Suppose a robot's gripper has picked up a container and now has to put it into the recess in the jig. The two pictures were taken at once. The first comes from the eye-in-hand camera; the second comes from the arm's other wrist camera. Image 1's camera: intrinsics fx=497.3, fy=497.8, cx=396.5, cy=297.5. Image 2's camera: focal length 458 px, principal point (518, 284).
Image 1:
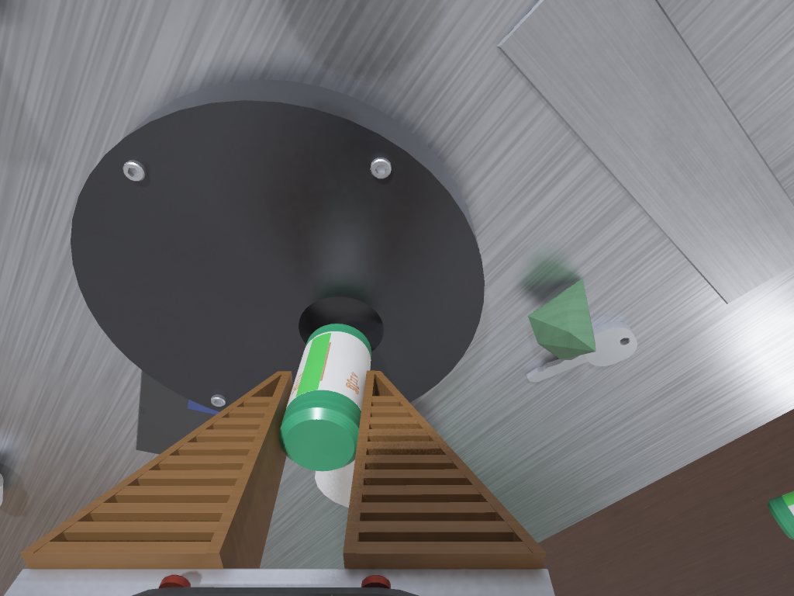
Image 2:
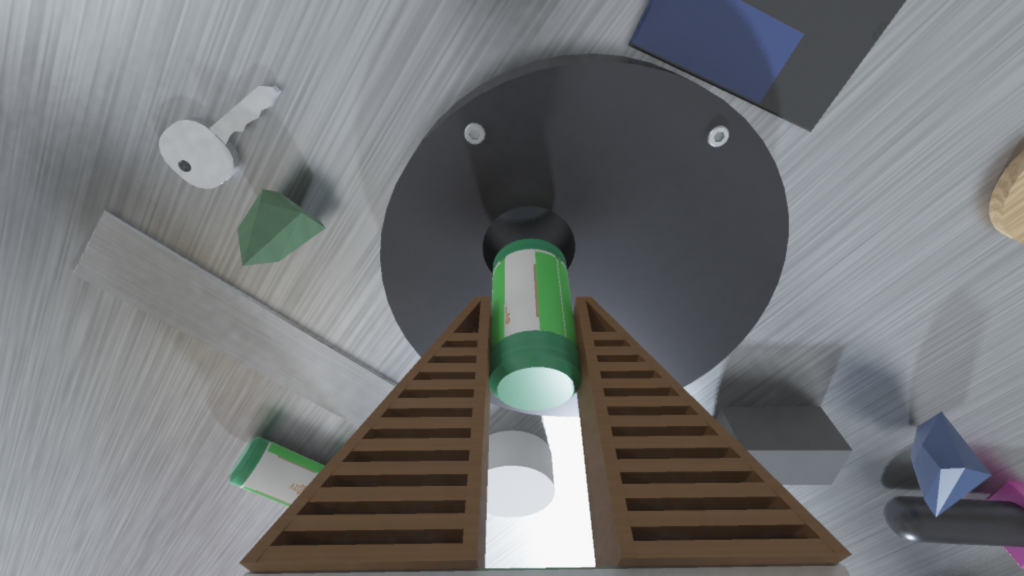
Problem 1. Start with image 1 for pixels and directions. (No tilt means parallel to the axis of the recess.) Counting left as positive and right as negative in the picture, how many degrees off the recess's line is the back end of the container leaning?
2°

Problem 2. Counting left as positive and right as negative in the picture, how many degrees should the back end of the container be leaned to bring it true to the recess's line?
-2°

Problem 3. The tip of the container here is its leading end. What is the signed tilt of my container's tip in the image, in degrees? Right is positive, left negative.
2°

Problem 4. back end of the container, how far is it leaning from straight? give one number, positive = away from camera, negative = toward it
-11°

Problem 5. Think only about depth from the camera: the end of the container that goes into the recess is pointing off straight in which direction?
Away from the camera
